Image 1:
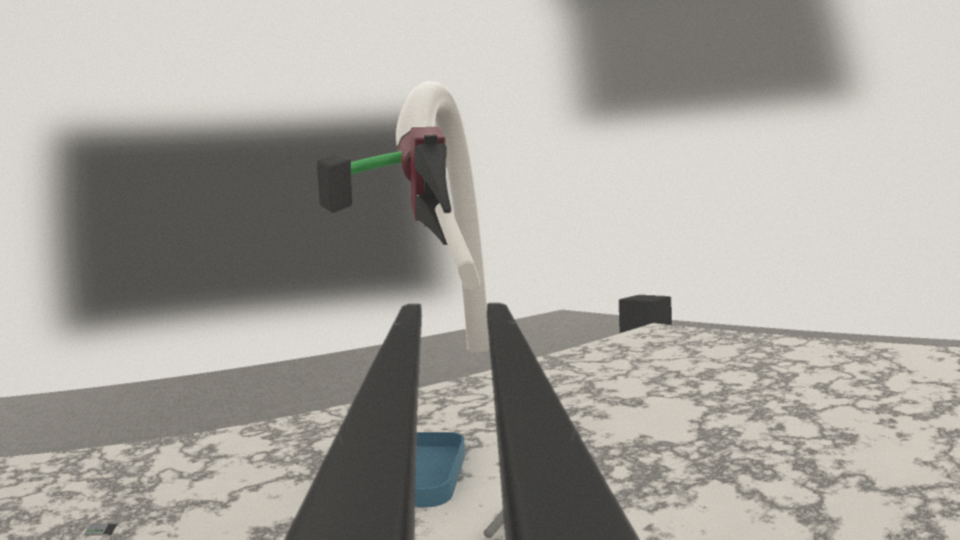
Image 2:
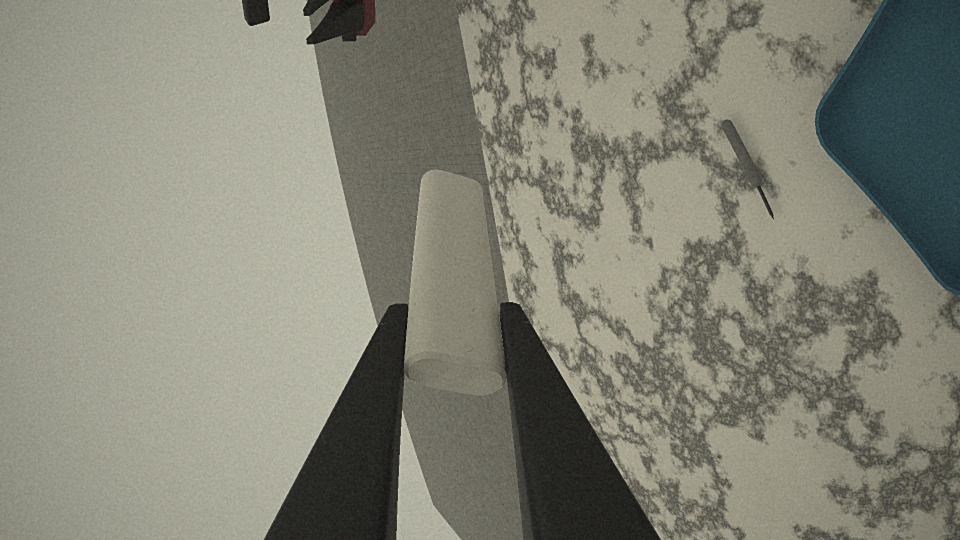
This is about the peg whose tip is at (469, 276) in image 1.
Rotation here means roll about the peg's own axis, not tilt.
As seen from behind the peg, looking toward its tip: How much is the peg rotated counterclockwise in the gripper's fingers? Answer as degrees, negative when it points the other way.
-18
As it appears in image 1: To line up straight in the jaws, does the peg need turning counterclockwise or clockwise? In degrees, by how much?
18° clockwise
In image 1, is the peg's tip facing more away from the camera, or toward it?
Toward
